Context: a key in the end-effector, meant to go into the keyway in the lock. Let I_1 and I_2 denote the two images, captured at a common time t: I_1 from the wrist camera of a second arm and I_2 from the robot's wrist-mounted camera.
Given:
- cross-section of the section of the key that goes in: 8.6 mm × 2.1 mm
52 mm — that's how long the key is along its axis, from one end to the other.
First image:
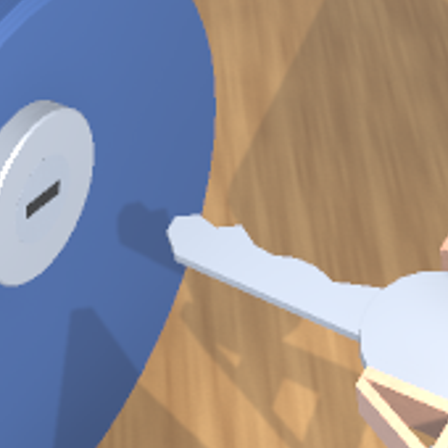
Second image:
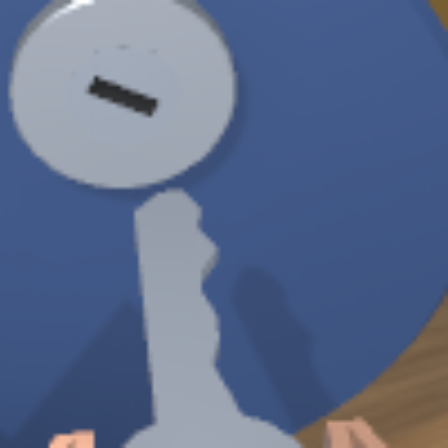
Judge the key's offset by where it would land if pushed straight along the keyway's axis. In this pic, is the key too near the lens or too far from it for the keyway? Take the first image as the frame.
Too far

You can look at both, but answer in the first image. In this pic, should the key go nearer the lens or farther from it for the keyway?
Nearer

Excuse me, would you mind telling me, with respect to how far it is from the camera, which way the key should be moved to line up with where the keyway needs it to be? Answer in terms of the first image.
Nearer the camera

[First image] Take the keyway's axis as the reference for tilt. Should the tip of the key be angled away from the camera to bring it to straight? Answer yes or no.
yes

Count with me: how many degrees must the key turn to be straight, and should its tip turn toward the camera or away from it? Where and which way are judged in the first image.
7 degrees, away from the camera.

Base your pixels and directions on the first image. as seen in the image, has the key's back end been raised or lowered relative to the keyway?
it's been lowered.

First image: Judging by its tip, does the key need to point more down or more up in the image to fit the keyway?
down

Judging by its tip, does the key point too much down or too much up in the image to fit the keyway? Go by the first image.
up

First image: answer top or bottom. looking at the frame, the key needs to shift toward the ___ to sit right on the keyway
bottom

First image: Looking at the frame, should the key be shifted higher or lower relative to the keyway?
Lower

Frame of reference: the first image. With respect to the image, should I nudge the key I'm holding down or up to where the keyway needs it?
down
